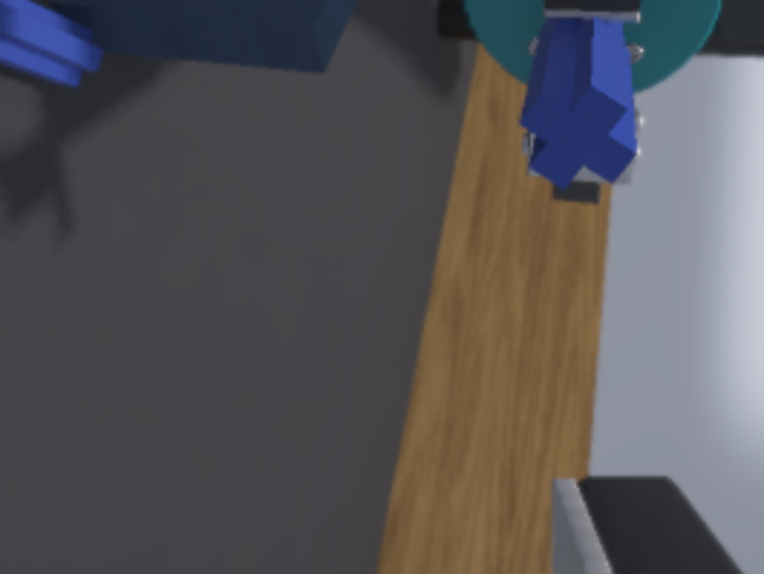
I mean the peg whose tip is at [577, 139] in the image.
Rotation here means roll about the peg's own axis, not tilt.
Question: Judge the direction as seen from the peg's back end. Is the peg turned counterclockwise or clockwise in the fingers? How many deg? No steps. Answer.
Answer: Counterclockwise, 31°
